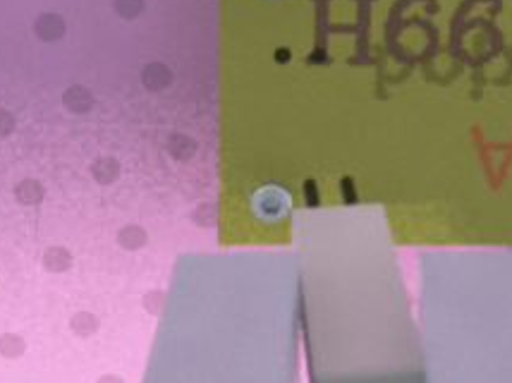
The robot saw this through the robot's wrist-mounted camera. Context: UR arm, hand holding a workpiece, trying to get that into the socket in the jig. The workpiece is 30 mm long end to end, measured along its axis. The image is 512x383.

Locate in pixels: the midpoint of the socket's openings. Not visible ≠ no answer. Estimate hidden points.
[300, 56]
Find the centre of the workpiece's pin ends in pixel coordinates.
[328, 183]
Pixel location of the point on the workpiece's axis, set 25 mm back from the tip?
[362, 356]
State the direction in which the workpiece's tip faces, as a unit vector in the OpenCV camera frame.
[-0.14, -0.30, 0.94]
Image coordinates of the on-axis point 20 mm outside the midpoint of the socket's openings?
[302, 147]
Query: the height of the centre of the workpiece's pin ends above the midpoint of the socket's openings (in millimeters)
10.9 mm
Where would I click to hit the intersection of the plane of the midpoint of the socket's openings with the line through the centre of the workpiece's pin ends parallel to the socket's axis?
[325, 132]
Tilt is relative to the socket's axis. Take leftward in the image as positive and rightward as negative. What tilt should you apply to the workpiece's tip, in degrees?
-4°
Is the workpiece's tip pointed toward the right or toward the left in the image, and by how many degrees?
Toward the left, 4°
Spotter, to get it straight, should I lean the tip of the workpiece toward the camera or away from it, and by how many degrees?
Away from the camera, 2°
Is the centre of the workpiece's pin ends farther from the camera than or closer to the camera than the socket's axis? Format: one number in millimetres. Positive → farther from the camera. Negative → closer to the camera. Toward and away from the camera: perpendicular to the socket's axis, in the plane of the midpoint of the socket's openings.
+8.5
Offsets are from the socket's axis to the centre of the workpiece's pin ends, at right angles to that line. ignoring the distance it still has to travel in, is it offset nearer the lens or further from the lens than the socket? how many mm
further from the lens, 8.5 mm
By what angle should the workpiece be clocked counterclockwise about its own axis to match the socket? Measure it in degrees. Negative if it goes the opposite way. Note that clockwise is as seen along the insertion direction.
-2
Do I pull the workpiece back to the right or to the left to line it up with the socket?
left
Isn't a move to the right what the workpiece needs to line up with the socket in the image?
No
